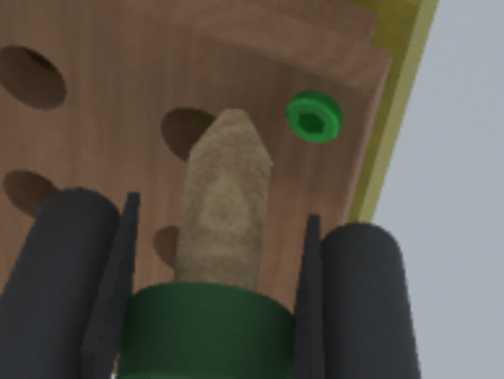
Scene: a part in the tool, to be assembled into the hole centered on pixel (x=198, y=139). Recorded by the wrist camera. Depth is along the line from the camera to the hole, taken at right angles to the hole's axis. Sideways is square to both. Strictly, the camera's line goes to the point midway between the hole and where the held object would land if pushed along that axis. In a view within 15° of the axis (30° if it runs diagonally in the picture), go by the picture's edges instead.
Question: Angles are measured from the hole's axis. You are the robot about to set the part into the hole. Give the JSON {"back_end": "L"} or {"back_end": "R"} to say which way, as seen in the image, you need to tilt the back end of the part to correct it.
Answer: {"back_end": "L"}
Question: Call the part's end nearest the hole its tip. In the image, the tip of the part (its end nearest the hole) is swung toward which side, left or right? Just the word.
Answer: left
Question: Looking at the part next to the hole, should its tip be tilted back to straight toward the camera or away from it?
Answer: Its tip should be tilted back away from the camera.
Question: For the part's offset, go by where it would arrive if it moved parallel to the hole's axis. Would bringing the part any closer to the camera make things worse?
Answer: Yes
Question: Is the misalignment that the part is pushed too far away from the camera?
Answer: No
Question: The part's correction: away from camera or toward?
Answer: Away from the camera.
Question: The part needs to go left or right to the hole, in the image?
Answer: Left
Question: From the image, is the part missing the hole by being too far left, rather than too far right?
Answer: No
